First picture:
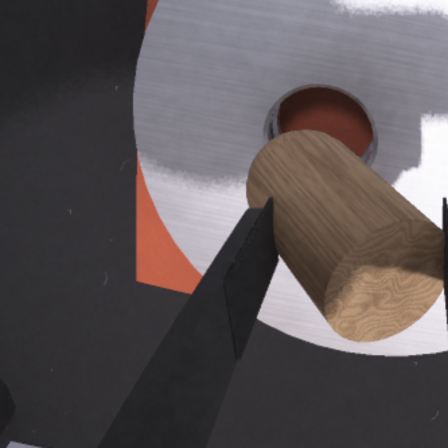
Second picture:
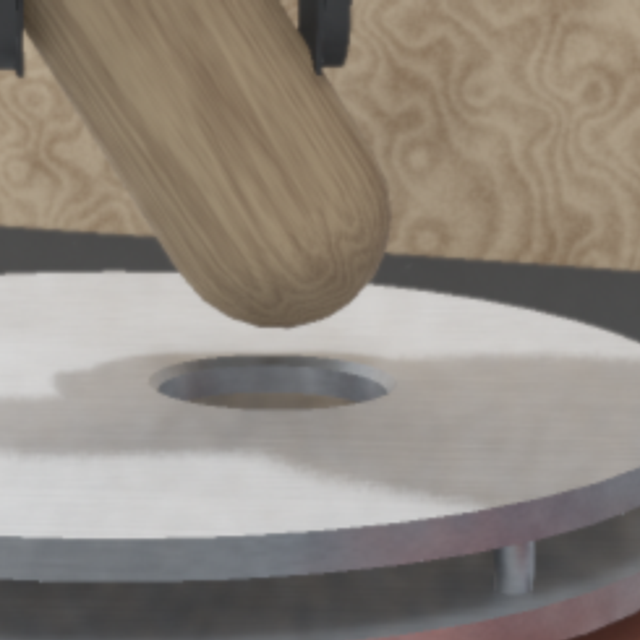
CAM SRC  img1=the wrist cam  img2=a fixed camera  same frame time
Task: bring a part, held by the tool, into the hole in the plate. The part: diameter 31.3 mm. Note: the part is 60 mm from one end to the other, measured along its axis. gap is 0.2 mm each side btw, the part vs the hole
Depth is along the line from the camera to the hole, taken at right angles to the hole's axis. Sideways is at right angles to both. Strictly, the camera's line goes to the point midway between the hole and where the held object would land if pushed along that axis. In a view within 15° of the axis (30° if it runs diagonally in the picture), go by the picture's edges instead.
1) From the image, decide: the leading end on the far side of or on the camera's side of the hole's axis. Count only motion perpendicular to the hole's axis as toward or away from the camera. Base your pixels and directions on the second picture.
far side
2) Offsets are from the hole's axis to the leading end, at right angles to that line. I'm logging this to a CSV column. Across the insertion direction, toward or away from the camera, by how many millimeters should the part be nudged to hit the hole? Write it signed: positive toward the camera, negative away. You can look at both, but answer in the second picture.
5
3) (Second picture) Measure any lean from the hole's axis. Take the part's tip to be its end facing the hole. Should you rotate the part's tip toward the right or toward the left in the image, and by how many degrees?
Toward the left, 32.6°
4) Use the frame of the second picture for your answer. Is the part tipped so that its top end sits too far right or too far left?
left
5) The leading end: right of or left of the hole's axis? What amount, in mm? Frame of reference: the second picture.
9 mm right
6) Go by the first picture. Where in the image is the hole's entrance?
[319, 140]
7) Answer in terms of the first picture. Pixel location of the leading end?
[283, 164]
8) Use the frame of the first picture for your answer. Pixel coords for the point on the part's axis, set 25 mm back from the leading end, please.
[320, 206]
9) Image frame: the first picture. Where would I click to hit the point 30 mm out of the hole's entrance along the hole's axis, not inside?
[303, 182]
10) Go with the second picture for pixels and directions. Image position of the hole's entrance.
[272, 381]
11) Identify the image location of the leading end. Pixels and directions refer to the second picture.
[336, 308]
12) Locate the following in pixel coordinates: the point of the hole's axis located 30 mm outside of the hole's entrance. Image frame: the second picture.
[274, 165]
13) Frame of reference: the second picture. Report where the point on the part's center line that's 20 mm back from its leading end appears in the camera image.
[259, 186]
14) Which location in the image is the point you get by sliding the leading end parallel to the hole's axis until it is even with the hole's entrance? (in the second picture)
[335, 373]
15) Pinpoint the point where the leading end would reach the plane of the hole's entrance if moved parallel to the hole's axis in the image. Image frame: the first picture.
[289, 152]
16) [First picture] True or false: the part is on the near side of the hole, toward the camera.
False
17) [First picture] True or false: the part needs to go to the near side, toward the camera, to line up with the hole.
True
